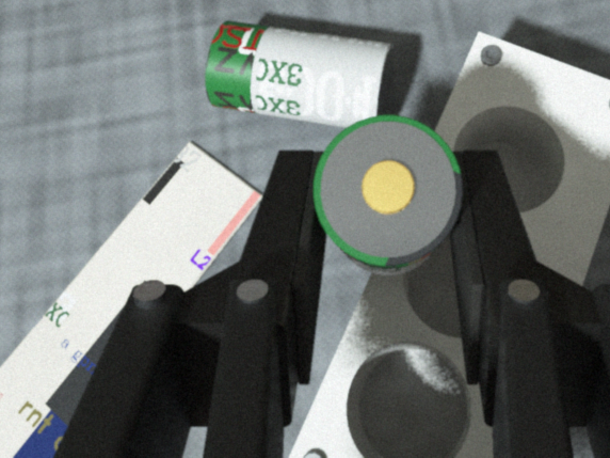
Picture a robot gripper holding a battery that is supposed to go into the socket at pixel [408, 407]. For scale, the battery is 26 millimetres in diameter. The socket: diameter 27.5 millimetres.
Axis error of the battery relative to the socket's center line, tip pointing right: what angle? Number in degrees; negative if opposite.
-4
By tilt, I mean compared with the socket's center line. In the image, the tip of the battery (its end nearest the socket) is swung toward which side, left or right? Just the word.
left
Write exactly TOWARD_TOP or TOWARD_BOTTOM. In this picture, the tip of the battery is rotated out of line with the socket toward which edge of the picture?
TOWARD_TOP
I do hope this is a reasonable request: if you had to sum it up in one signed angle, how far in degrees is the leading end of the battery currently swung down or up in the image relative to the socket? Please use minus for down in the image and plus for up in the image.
+6°
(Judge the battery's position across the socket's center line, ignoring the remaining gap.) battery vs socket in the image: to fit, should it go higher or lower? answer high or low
low
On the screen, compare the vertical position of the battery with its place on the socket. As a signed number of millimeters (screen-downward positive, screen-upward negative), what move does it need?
+40 mm
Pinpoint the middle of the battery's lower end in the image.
[388, 217]
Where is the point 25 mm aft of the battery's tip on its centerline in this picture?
[388, 205]
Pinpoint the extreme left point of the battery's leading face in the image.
[333, 218]
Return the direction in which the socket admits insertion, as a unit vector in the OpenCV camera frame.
[0.07, 0.42, 0.91]
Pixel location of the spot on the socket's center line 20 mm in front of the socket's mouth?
[403, 409]
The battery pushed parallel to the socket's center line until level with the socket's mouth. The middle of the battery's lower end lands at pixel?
[389, 222]
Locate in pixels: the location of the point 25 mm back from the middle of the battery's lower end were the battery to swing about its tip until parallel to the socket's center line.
[380, 191]
